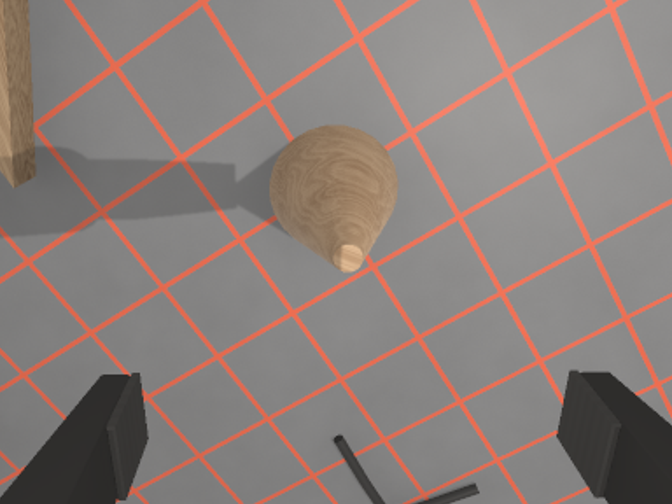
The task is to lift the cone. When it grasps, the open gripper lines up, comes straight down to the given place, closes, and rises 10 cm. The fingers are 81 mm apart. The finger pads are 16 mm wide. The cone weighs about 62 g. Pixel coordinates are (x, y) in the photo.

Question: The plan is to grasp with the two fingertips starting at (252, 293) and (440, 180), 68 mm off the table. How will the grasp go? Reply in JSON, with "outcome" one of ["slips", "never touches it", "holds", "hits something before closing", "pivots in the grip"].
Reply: {"outcome": "holds"}
